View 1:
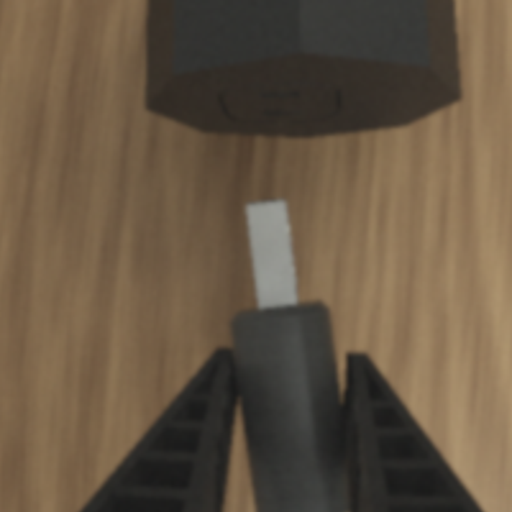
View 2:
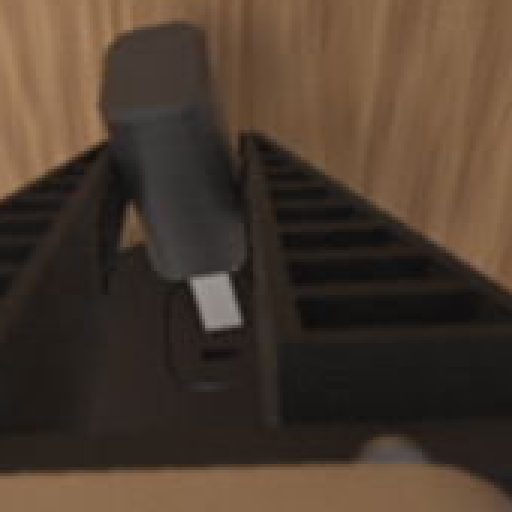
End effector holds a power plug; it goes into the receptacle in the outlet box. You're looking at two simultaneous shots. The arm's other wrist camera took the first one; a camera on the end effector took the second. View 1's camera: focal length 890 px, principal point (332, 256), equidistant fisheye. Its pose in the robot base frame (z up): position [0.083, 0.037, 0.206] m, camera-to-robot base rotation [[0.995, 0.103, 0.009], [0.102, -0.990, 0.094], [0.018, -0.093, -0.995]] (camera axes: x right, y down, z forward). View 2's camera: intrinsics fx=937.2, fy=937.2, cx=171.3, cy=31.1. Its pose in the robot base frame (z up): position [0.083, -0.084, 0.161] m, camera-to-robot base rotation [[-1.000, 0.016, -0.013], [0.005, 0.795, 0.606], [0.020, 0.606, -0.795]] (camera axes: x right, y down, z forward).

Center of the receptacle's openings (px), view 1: (280, 104)
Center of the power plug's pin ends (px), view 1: (267, 203)
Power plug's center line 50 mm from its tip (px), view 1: (303, 488)
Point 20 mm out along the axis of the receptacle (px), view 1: (283, 211)
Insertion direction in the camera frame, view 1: [-0.03, -1.00, 0.09]
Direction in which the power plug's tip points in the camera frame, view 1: [-0.12, -0.99, 0.01]
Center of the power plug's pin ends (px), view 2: (222, 297)
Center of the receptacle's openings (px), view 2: (218, 326)
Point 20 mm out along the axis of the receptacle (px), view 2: (206, 264)
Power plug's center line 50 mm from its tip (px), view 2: (157, 82)
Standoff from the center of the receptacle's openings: 19.7 mm
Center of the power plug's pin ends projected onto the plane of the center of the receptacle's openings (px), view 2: (233, 359)
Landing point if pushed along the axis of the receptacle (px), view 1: (264, 93)
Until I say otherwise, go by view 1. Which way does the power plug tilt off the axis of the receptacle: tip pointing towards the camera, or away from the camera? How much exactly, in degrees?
Towards, 4°
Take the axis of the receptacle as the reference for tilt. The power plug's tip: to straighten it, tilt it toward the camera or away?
Away, by 4°.
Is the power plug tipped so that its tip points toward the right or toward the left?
Its tip points toward the left.
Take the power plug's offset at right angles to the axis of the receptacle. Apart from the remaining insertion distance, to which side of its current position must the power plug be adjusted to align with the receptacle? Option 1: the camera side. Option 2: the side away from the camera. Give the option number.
2
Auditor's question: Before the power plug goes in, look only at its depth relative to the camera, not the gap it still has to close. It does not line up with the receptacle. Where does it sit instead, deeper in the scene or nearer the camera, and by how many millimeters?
Nearer the camera, 7.6 mm
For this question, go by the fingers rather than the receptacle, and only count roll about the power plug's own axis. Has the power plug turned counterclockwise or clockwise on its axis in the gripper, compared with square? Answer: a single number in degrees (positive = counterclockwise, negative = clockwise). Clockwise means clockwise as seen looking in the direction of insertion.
+1
